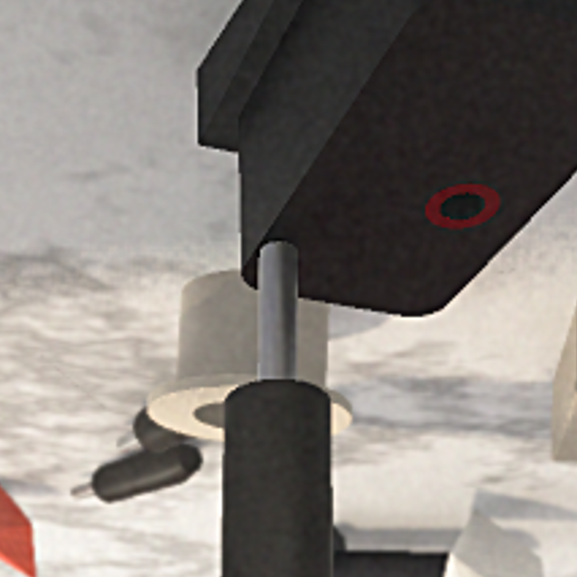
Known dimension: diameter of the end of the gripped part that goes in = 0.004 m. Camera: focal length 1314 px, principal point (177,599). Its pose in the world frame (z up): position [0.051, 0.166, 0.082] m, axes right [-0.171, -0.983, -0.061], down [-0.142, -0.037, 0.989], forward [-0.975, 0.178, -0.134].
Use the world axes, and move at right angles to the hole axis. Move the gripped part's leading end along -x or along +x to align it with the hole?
+x
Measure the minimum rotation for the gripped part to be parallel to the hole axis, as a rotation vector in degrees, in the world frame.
[2, 0, 0]
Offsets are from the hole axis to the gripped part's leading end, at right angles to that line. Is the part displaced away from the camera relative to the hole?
Yes
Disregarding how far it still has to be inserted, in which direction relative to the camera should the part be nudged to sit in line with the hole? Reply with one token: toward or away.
toward
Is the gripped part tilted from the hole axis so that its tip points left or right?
right
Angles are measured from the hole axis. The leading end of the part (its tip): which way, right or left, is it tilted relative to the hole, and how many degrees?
Right, 2°
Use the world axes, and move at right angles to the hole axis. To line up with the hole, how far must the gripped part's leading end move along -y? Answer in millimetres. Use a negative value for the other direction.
18.3
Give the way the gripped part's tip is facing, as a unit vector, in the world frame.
[-0.19, 0.06, -0.98]
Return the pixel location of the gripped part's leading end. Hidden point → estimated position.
(278,247)
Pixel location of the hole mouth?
(462,206)
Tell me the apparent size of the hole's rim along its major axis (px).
46 px
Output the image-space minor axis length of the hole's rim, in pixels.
26 px
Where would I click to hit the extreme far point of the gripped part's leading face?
(280,255)
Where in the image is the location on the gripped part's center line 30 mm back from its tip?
(276,517)
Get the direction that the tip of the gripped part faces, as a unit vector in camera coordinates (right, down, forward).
[0.03, -0.95, 0.32]
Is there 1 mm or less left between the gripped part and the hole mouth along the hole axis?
yes
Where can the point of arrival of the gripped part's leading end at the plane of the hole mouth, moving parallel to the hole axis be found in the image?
(278,246)
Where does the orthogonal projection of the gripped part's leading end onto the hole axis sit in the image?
(462,208)
